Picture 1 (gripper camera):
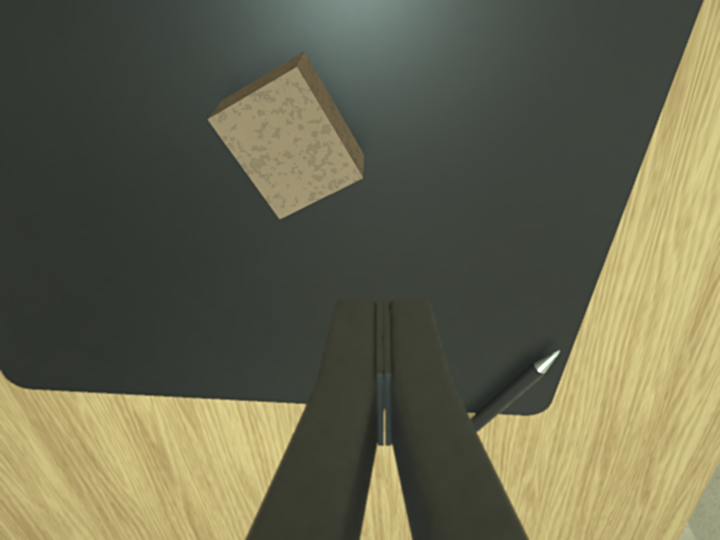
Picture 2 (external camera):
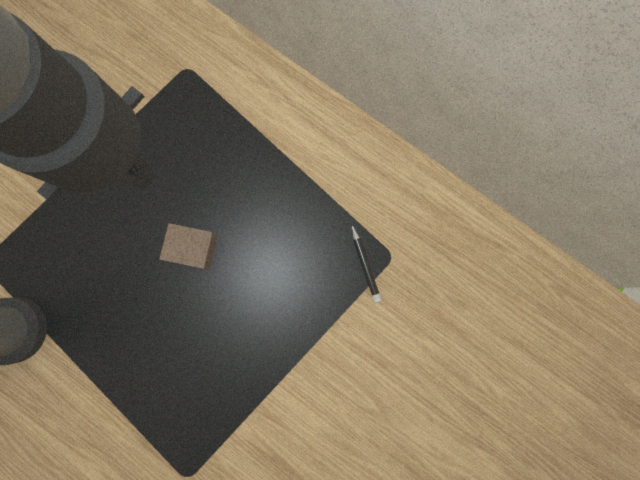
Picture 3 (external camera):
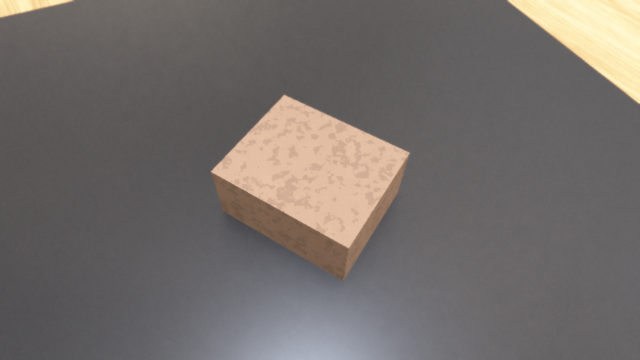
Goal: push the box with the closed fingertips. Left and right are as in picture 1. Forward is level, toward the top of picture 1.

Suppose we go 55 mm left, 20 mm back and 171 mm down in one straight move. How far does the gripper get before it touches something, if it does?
About 170 mm
